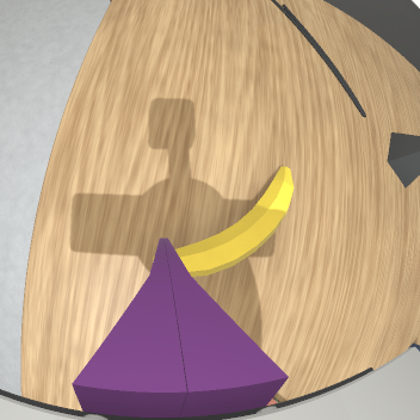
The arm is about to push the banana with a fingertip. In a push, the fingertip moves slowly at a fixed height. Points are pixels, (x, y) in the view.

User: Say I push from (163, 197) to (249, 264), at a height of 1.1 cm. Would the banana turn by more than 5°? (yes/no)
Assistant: yes

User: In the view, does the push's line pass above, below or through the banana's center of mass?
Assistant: Below it

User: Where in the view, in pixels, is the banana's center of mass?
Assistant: (242, 231)

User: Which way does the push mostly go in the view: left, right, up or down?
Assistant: right
